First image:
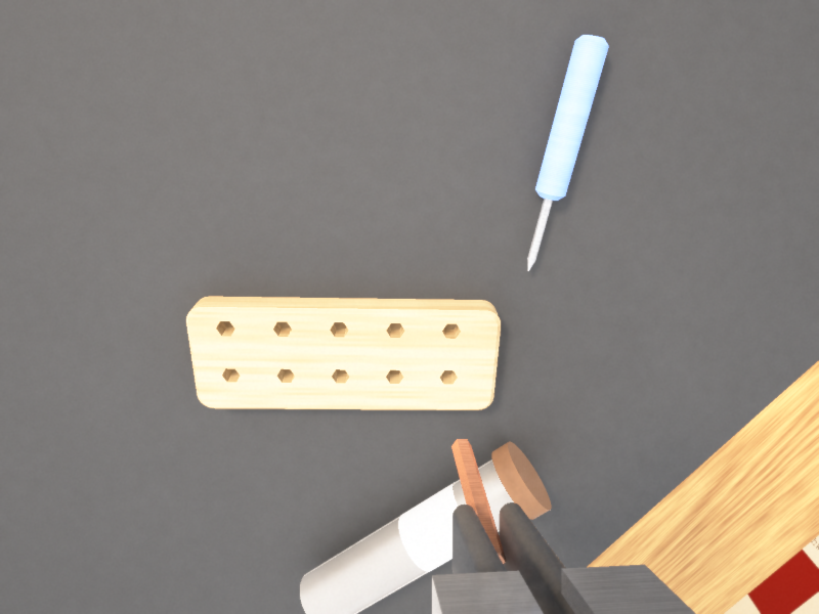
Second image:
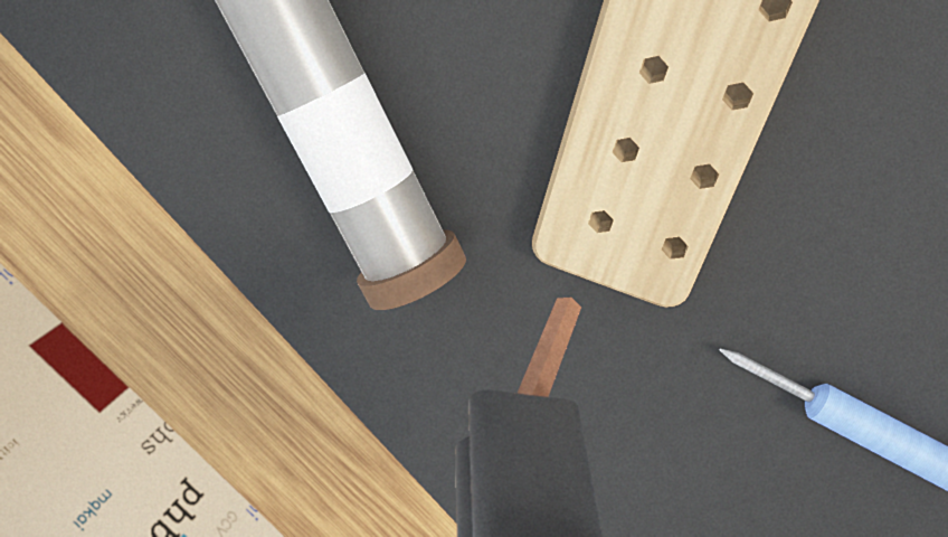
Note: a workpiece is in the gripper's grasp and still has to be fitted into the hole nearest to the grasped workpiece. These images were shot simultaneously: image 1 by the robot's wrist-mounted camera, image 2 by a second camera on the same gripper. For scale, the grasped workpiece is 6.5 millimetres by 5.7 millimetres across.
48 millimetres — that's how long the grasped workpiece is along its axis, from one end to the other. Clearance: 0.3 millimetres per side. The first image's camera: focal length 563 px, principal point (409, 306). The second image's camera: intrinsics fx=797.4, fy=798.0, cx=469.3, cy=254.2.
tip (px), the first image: (461, 445)
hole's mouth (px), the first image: (448, 377)
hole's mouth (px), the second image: (600, 221)
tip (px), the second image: (567, 307)
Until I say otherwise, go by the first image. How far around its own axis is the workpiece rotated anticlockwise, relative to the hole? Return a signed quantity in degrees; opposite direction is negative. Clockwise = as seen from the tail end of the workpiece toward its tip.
0
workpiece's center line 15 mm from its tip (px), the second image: (551, 347)
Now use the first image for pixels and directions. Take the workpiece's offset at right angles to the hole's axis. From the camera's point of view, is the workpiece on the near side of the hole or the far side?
The near side.
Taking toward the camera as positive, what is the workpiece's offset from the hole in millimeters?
1 mm
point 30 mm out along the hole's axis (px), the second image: (577, 274)
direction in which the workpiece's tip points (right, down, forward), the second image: [0.32, -0.51, 0.80]
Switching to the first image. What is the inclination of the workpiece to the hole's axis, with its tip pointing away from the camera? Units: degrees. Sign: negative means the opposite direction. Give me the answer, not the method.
0
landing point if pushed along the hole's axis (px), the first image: (448, 375)
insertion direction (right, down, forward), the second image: [0.32, -0.45, 0.83]
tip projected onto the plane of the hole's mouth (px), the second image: (604, 223)
